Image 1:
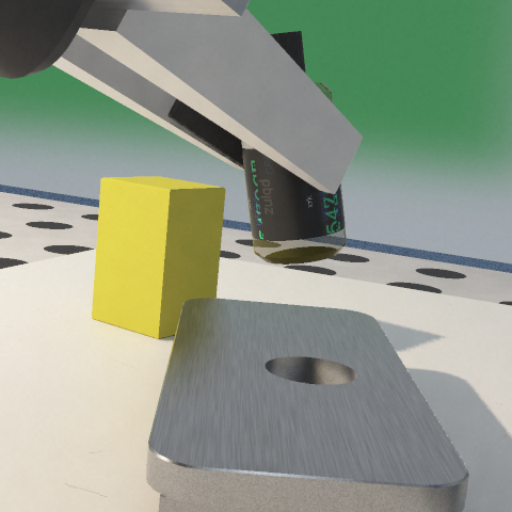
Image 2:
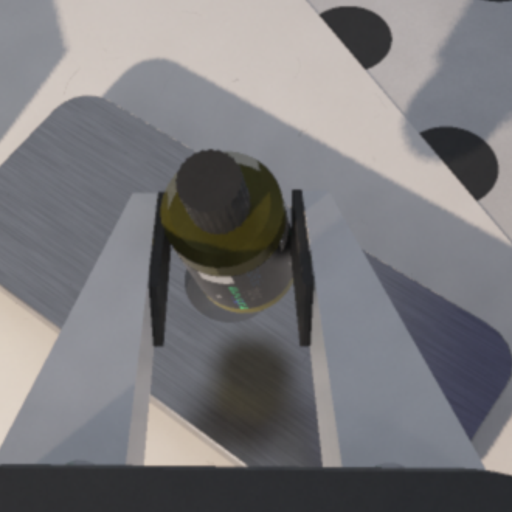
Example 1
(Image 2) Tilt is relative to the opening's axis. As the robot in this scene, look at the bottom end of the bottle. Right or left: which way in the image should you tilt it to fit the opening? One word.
left
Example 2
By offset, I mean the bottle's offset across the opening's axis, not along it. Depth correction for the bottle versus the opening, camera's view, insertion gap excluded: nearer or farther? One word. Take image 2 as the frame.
farther
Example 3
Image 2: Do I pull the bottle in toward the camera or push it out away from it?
Push it out away from the camera, 11.8 mm.
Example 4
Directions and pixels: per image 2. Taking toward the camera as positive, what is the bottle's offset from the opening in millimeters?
11.8 mm
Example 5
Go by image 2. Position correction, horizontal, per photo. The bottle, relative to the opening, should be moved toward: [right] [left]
Left
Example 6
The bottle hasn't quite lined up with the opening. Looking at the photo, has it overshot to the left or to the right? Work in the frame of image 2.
It has overshot to the right.
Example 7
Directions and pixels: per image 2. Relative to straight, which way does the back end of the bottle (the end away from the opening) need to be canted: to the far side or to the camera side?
Far side
